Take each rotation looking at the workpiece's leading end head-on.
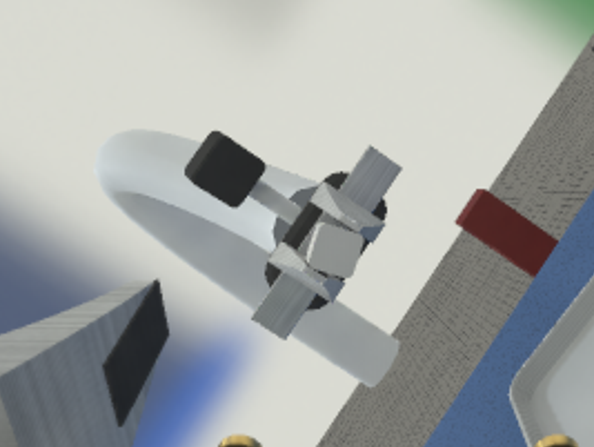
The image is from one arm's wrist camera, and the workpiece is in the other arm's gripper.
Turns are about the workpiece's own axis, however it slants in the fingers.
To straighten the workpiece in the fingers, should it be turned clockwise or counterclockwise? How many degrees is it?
16.6 degrees clockwise
